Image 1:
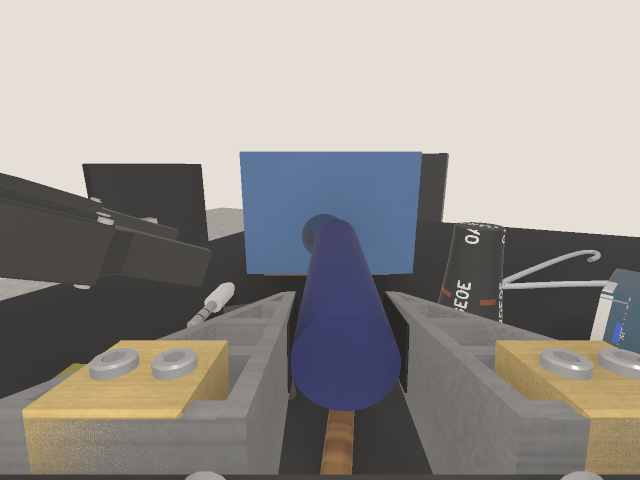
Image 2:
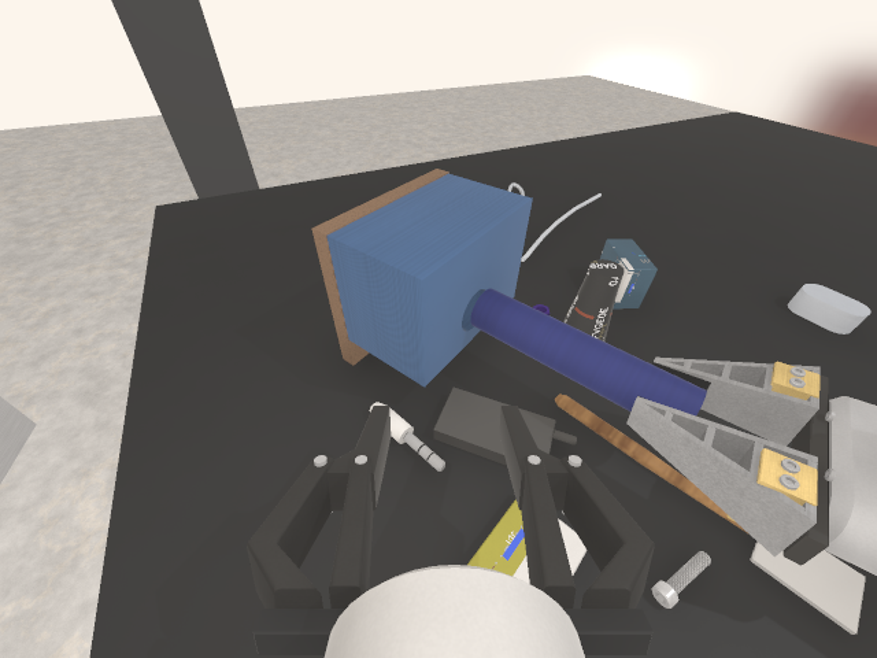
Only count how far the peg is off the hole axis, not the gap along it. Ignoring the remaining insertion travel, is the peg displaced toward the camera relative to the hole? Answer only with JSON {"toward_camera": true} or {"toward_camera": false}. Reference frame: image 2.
{"toward_camera": false}
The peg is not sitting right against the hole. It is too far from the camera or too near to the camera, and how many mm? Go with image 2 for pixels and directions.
Too far from the camera, by 6.9 mm.
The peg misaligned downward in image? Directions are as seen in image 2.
No
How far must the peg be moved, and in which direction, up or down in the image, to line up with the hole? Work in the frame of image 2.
3.9 mm down
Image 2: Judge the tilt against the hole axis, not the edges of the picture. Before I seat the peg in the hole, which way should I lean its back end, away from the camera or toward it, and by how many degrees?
Away from the camera, by 2 degrees.
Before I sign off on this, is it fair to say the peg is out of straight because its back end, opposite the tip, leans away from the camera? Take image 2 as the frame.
No
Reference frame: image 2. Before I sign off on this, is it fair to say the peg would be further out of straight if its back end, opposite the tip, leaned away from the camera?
No
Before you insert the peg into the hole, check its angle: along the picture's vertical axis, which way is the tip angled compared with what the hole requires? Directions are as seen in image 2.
Up
